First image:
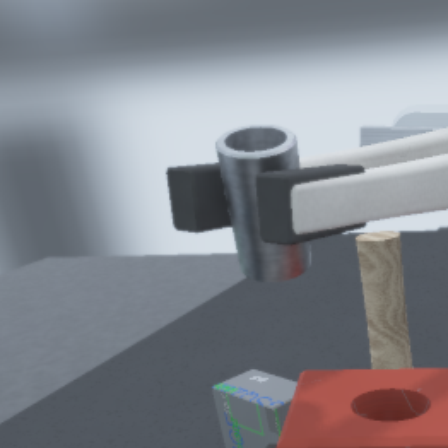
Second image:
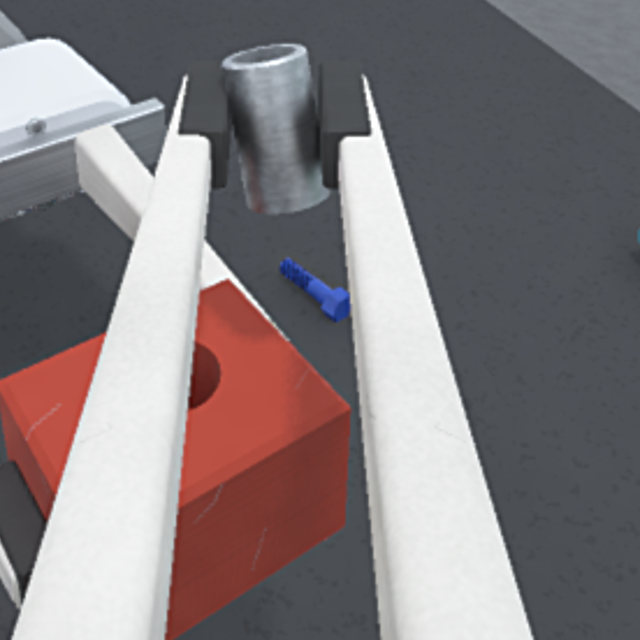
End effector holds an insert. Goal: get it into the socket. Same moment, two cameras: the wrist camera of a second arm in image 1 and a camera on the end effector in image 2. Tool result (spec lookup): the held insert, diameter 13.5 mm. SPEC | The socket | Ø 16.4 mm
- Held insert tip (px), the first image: x=276, y=262
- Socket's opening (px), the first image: x=390, y=404
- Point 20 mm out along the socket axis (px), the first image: x=388, y=308
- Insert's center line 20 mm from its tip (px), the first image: x=259, y=160
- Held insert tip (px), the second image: x=288, y=197
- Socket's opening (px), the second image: x=171, y=375
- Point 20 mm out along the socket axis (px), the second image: x=165, y=279
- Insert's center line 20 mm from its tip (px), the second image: x=267, y=77
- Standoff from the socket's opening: 28 mm
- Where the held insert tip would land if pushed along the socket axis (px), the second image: x=287, y=331
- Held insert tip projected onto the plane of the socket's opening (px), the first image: x=287, y=400
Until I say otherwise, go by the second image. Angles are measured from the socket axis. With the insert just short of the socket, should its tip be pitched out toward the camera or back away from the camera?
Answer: Back away from the camera
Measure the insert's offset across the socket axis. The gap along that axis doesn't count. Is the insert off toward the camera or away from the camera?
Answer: away from the camera
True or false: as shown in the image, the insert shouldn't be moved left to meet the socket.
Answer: False
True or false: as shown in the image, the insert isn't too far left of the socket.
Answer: True
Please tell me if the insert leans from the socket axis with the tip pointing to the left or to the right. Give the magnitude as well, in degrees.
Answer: Right, 9°
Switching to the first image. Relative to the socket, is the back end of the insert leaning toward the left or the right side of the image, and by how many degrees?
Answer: Toward the left side, 2 degrees
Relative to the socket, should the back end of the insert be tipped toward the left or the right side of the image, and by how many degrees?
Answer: Toward the right side, 2 degrees
